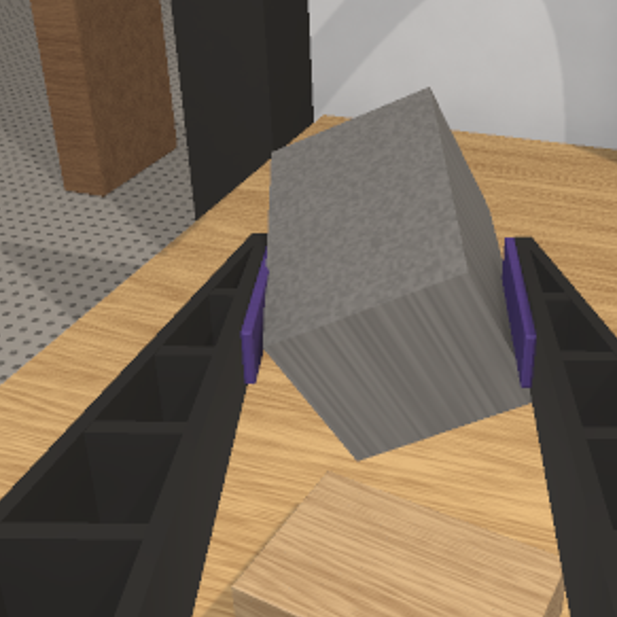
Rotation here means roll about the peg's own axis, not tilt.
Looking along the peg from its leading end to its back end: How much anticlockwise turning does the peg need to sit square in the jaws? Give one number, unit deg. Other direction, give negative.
24

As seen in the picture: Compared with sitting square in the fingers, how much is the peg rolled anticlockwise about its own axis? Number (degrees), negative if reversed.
24

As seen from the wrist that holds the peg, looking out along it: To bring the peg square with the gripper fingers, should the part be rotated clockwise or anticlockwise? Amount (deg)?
Clockwise, 24 deg
